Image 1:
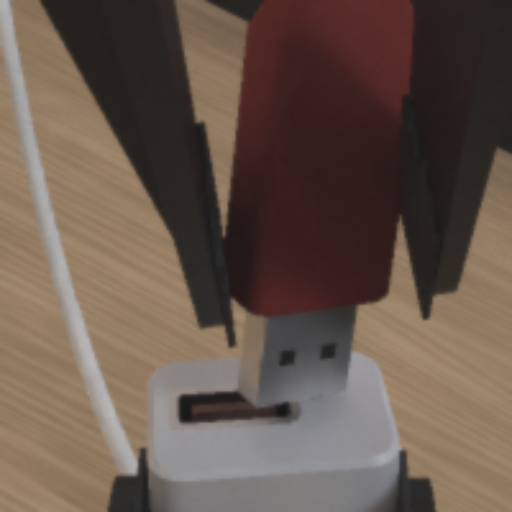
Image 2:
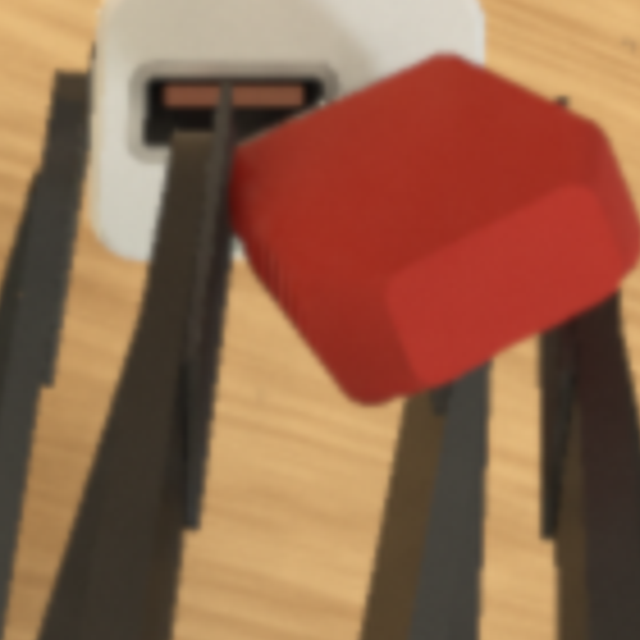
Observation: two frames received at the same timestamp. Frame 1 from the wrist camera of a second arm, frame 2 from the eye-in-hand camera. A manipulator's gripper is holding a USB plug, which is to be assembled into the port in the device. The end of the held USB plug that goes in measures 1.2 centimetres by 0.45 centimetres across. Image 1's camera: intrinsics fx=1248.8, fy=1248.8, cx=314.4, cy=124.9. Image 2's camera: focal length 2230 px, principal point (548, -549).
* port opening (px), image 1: (234, 405)
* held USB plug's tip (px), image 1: (291, 391)
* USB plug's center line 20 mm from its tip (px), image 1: (312, 226)
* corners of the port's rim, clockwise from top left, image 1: (177, 395), (287, 387), (292, 416), (178, 424)
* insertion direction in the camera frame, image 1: [-0.01, 0.90, 0.44]
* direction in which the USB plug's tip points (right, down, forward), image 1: [-0.12, 0.96, 0.26]
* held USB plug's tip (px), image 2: (326, 135)
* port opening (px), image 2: (233, 112)
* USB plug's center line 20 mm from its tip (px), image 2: (387, 186)
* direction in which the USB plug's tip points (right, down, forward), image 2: [-0.29, 0.13, 0.95]
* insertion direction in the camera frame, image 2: [-0.15, -0.04, 0.99]
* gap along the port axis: 2.2 mm
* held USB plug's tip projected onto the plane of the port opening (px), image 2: (324, 125)
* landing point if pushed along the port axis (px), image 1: (291, 407)

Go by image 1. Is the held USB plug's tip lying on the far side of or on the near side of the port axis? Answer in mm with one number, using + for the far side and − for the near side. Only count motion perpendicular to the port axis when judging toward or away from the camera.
-0.5

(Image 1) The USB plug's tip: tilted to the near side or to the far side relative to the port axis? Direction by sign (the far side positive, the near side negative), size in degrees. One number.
-11

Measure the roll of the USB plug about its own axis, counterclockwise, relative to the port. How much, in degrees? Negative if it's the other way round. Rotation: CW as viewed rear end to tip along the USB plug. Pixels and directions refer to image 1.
+23

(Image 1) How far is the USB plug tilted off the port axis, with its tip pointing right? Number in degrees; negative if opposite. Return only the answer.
-7

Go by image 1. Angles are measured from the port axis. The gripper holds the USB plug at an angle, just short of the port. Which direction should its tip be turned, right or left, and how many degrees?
Right, 7 degrees

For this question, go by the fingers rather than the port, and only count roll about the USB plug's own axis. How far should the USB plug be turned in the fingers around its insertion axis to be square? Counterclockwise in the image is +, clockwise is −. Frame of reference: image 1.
-25°

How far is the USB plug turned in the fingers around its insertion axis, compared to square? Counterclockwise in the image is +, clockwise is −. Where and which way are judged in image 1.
25°

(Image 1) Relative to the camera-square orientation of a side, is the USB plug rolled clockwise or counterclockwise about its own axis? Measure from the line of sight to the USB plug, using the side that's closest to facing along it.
counterclockwise

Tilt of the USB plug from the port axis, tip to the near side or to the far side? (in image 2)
far side

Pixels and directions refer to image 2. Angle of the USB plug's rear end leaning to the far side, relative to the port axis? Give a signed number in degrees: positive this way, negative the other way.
-9
